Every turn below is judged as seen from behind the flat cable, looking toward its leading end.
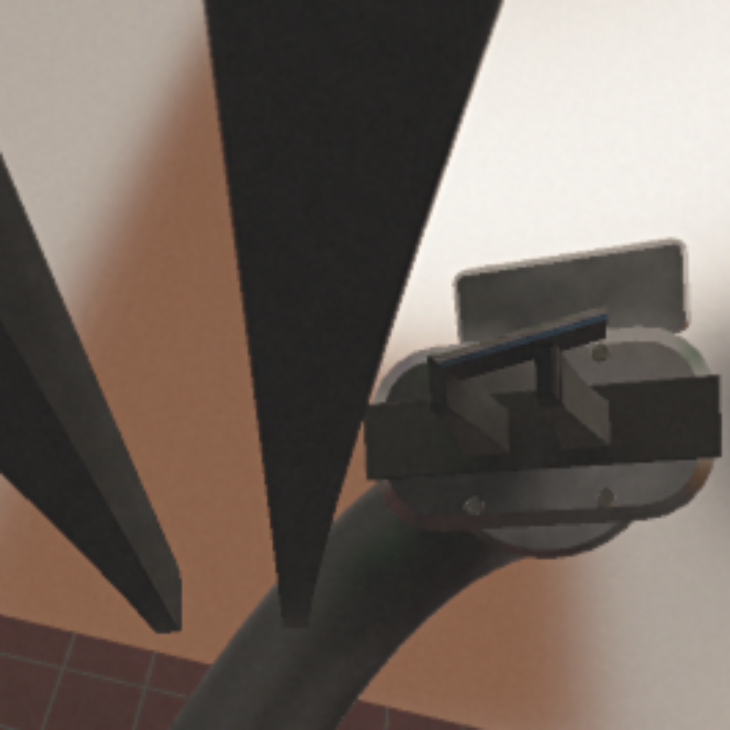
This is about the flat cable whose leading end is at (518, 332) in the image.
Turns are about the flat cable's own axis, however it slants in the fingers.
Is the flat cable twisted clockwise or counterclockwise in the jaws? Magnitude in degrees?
Clockwise, 11°

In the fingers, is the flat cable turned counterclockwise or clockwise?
Clockwise
